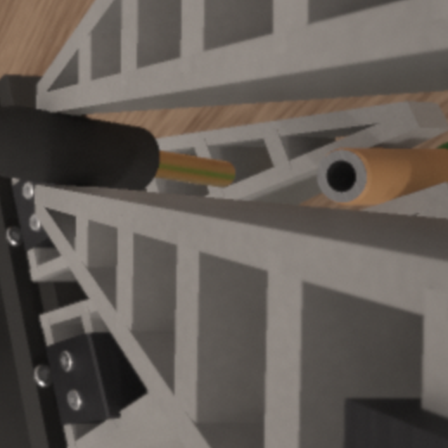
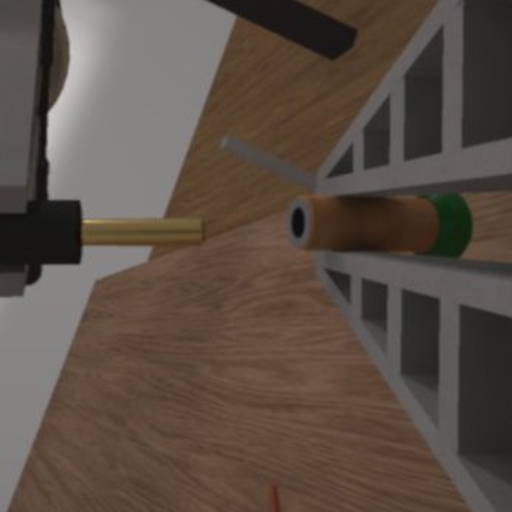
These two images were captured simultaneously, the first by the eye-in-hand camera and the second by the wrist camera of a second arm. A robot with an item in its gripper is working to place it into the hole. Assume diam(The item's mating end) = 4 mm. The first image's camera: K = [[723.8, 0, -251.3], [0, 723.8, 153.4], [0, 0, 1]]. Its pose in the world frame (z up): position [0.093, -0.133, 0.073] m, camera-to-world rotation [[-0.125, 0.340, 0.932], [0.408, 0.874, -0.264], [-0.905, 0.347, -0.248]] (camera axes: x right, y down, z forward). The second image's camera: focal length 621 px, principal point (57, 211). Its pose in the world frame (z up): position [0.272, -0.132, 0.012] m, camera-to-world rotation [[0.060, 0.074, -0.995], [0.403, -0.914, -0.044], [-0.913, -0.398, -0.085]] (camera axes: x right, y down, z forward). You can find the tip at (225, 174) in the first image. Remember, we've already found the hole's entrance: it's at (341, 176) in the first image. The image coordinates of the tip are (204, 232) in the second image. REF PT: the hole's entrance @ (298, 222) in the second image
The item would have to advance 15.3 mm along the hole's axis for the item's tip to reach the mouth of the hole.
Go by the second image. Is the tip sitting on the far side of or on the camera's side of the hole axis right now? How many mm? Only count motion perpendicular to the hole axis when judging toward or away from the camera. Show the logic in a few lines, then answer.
The second image: tip at (204, 232), hole at (298, 222)
The first image: tip at (225, 174), hole at (341, 176)
Let g be the gap along the axis, d the offset away from the second image's camera, and s the offset downward in the second image
s ≈ 1.6 mm
In the second image it looks 12.4 mm out along the axis: 0.91 g + 0.42 d = 12.4
In the first image it looks 13.3 mm out along the axis: 0.69 g - 0.67 d + 0.29 s = 13.3
Solving: g = 15.2 mm, d = -3.5 mm
Answer: 3.5 mm to the camera's side
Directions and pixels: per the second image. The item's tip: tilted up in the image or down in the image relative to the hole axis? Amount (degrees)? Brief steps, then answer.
Tip at (204, 232)
20 mm back along its center line: (65, 232)
If it were straight, that would be at (64, 229)
The difference has a component of 3.2 px down in the image
At about 6.93 px/mm, that's 3.2 / 6.93 = 0.5 mm
Its tail end leans asin(0.5 / 20) = 1° that way, so its tip points up in the image
Answer: 1 deg up
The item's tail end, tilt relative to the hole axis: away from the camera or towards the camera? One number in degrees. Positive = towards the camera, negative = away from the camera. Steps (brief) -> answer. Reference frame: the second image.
If it were straight, the item would be seen about 73° from end-on
It's seen about 86° from end-on
Its tail end leans 86 - 73 = 13° away from the camera, so its tip points towards the camera
Answer: -13
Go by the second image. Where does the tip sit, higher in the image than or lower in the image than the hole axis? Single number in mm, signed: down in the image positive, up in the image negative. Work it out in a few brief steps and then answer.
Tip at (204, 232), hole at (298, 222)
Gap along the axis ≈ 15.3 mm
Pushed straight in, it lands at (309, 234)
Its miss has a component of 11.2 px down in the image
Scale that way ≈ 6.79 px/mm
Offset = 11.2 / 6.79 = 1.6 mm
Answer: +1.6
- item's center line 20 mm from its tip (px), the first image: (119, 158)
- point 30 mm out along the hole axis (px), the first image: (152, 174)
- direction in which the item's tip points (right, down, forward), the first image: [0.94, 0.12, 0.31]
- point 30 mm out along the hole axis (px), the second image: (99, 218)
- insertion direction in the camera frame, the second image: [1.00, 0.02, 0.06]
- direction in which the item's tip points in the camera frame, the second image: [0.99, -0.01, -0.16]
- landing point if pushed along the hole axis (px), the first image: (317, 175)
